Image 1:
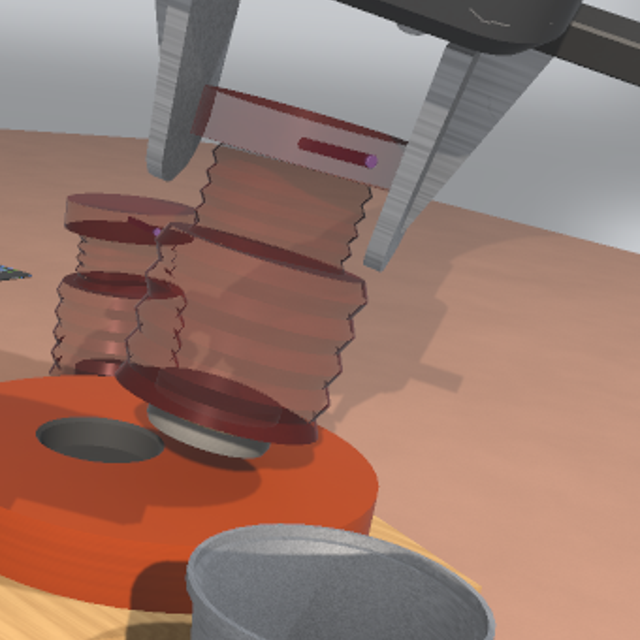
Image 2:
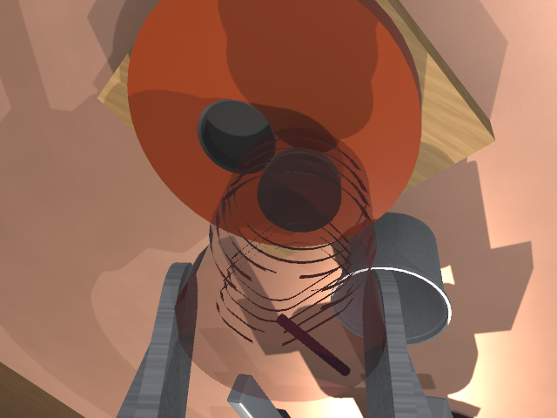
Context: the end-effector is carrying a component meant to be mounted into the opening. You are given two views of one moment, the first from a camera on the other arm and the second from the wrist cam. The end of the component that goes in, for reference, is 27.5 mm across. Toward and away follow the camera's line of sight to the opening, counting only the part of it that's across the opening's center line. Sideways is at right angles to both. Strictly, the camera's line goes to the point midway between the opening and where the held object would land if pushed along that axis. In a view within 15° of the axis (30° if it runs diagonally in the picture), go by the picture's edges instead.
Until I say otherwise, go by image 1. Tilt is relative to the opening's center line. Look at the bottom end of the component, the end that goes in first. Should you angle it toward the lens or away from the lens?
away
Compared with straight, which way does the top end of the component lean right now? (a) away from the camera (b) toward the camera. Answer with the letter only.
a
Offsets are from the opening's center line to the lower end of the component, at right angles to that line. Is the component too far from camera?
No
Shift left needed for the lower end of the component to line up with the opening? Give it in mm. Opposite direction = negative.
23.4
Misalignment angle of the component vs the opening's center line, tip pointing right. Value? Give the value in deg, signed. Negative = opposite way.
-10
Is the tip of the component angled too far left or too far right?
Too far left
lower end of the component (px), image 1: [205, 433]
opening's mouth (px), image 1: [100, 438]
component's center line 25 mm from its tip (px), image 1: [242, 323]
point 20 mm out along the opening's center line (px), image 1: [109, 356]
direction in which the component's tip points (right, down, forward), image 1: [-0.27, 0.91, 0.31]
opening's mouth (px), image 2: [235, 139]
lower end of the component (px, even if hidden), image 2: [301, 182]
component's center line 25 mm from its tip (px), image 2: [294, 222]
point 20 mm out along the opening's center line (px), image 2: [215, 167]
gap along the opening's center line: 9.9 mm
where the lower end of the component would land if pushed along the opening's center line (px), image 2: [307, 168]
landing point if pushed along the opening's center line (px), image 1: [199, 475]
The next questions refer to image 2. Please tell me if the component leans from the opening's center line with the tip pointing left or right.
left
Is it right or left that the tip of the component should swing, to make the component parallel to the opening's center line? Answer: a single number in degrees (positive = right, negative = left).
5
